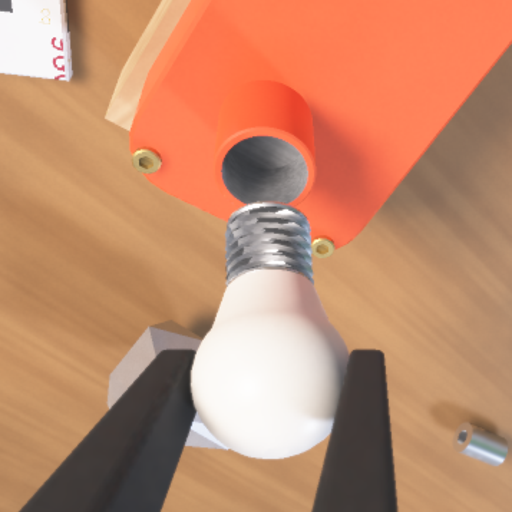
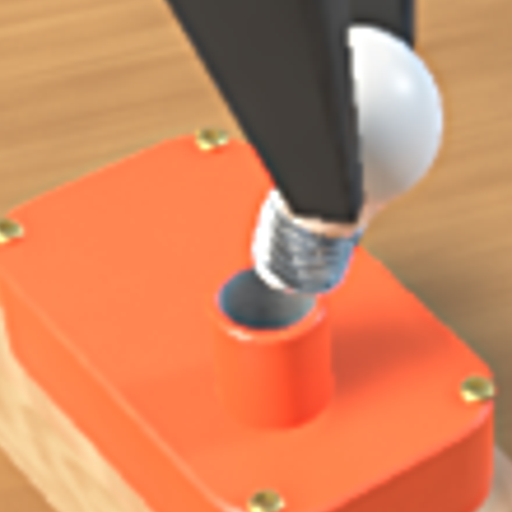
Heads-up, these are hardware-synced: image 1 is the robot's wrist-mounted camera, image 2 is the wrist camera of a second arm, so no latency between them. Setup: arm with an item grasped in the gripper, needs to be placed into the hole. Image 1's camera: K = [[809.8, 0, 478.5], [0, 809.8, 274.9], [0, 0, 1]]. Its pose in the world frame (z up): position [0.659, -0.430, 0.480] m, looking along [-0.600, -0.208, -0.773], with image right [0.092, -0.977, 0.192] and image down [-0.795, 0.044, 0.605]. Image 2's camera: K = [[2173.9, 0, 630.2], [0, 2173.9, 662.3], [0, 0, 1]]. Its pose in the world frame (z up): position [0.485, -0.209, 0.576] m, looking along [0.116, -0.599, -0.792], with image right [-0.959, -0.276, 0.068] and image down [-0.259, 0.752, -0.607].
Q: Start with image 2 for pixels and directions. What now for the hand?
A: Swing the item's back end 17° left and 7° away from the camera, pivoting on its leading end. Shift the item 4.8 mm left and 1.9 mm away from the camera. Then slide it straight in.
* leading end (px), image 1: (268, 225)
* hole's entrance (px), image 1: (265, 173)
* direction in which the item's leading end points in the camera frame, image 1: [-0.17, -0.82, 0.54]
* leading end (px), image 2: (298, 261)
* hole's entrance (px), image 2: (267, 297)
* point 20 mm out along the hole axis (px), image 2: (257, 190)
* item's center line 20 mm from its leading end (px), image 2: (335, 165)
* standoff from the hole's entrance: 8.3 mm
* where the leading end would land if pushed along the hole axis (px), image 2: (301, 304)
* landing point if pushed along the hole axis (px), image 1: (268, 198)
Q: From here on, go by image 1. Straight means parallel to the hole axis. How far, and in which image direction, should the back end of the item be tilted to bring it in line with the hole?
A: 2° to the left
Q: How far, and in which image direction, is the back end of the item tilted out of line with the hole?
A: 2° to the right
